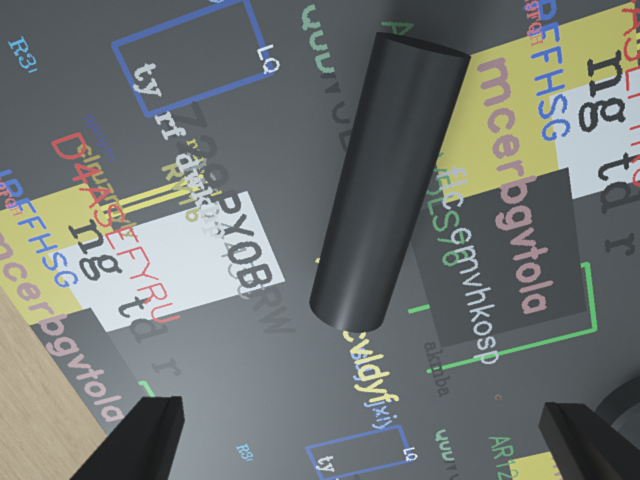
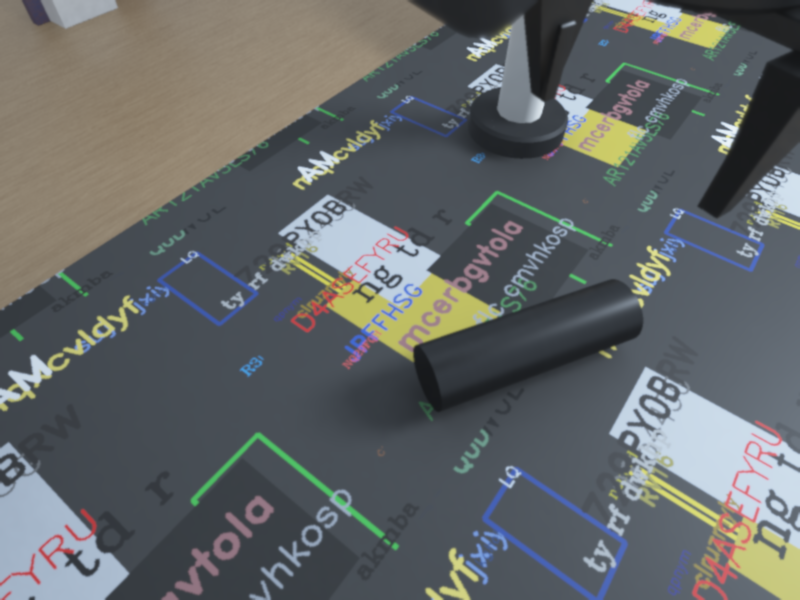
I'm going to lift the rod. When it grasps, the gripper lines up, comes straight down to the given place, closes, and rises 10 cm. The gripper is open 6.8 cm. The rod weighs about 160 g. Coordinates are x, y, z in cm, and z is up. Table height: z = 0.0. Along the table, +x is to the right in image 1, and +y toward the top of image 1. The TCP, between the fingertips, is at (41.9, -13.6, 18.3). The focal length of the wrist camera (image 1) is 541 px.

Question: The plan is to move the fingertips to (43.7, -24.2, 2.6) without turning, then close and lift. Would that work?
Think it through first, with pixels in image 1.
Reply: Open fingertips: (303, 338) and (429, 341)
Their height above the table: 2.6 cm
Way in: clear.
Between the pads: nothing. They close 1.0 cm to the side of it.
Answer: No

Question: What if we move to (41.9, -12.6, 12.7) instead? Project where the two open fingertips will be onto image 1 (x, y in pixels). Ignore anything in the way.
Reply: (224, 229) and (472, 234)
